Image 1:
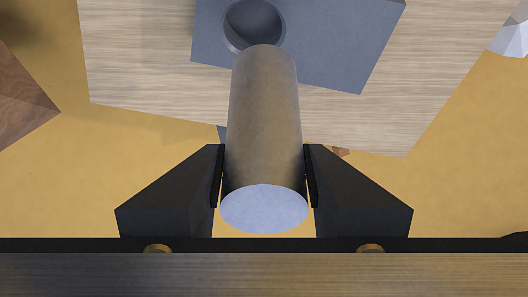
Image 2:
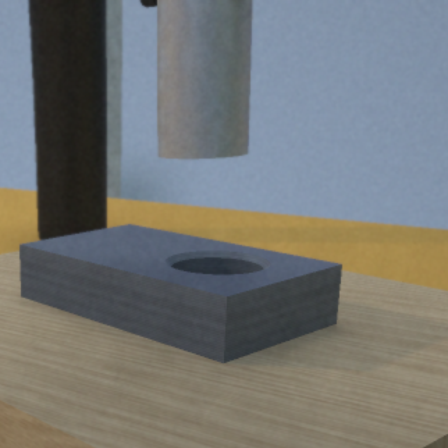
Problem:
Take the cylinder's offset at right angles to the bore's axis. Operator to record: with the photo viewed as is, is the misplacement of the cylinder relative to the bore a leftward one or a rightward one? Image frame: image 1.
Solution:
Rightward
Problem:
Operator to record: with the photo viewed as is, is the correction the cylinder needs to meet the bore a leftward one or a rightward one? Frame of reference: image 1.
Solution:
Leftward
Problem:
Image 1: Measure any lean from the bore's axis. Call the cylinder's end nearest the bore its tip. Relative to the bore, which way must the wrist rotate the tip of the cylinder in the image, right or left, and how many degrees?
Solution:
Right, 2 degrees
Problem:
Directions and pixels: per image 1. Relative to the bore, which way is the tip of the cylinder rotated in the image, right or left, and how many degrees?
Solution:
Left, 2 degrees
